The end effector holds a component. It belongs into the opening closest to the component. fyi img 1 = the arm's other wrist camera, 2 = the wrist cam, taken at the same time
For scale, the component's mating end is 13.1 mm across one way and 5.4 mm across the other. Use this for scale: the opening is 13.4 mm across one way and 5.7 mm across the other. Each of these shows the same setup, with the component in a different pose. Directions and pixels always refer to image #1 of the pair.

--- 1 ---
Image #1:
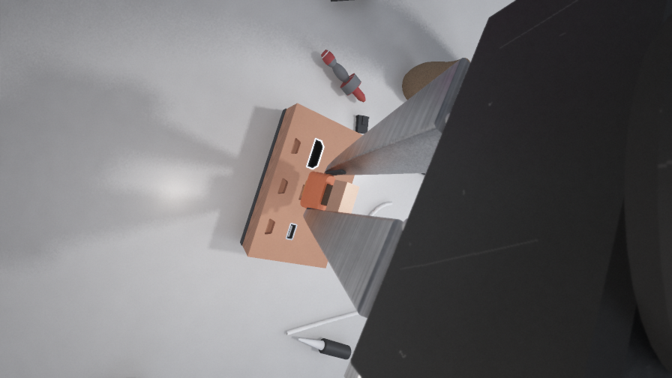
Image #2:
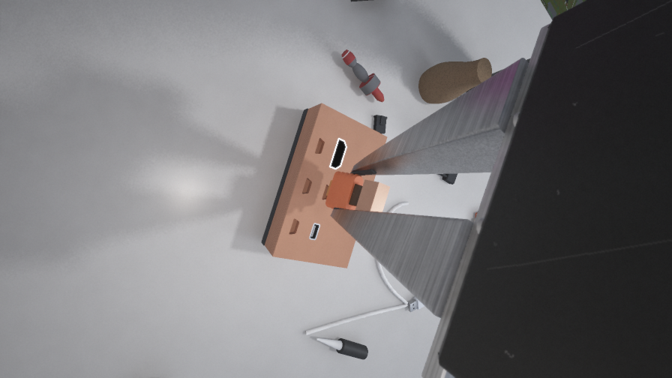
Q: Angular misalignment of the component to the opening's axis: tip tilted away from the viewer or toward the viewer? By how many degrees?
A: 7° toward

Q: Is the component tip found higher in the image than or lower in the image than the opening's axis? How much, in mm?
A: 4 mm higher
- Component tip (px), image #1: [306, 188]
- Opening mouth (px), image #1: [303, 192]

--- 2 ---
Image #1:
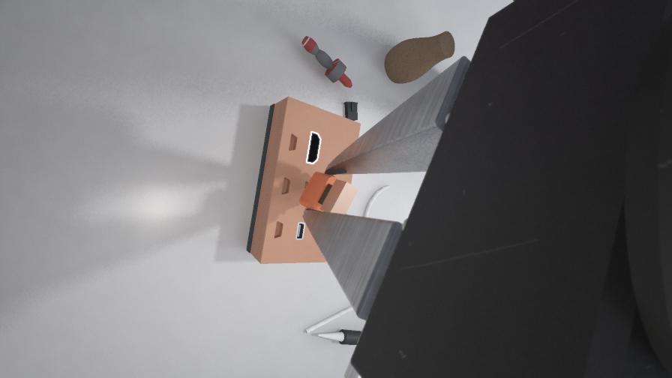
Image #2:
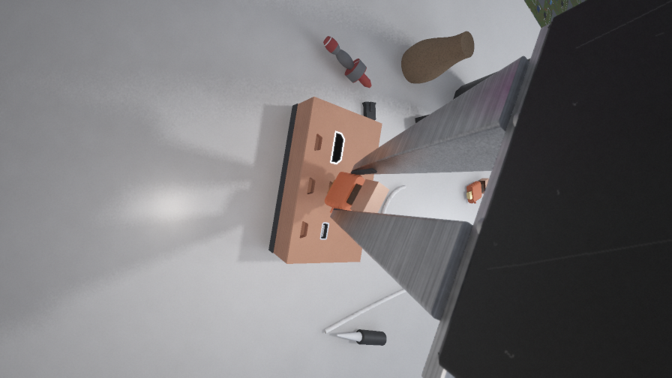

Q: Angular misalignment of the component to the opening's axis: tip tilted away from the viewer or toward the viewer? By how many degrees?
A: 3° away

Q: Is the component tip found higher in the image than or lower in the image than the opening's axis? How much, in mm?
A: 2 mm higher
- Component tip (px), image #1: [308, 187]
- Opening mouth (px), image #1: [307, 189]

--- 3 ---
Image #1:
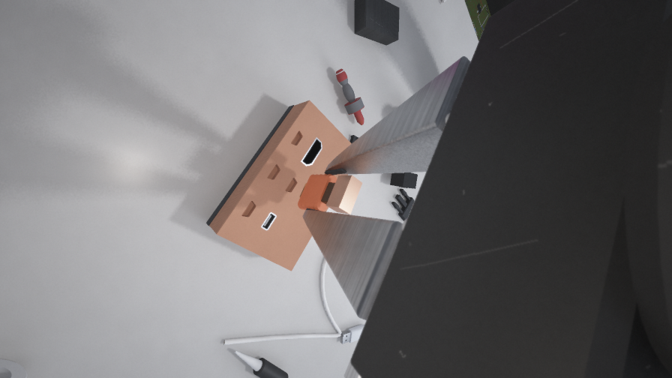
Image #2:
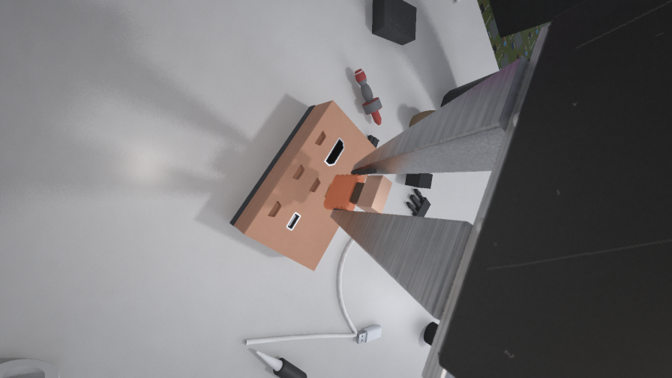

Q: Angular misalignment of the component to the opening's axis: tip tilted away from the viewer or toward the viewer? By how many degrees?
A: 2° toward

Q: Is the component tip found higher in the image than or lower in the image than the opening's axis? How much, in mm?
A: 2 mm lower
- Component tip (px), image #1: [304, 191]
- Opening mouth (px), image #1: [291, 185]
